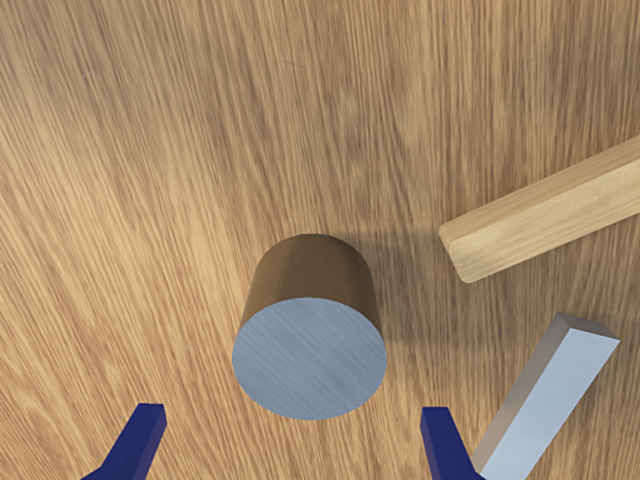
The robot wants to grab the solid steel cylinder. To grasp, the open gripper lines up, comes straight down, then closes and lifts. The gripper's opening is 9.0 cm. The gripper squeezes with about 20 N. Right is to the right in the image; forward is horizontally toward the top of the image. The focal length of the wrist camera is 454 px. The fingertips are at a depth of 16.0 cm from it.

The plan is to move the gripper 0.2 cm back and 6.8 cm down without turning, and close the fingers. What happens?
It's held firmly, and lifts cleanly.
